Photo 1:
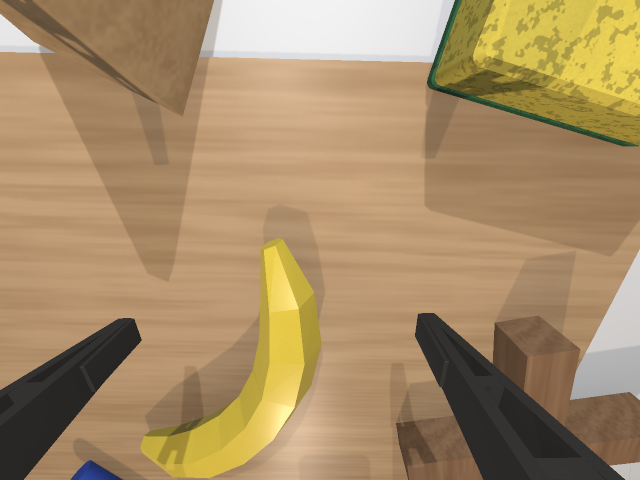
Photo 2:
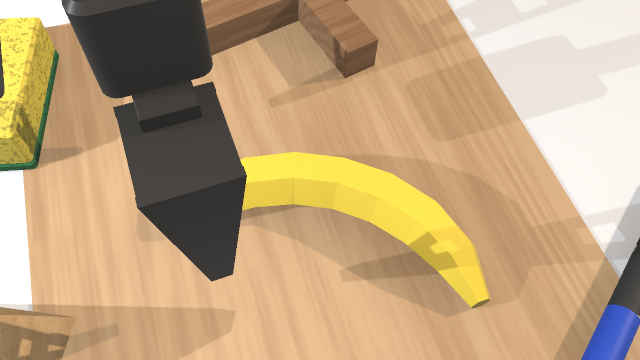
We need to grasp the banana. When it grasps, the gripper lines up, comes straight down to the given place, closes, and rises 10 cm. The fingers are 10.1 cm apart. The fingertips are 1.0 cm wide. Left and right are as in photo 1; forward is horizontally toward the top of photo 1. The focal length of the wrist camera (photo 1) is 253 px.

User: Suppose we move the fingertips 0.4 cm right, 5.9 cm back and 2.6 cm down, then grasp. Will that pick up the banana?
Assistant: Yes

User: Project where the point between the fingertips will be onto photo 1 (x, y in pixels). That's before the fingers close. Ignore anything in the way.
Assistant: (297, 382)
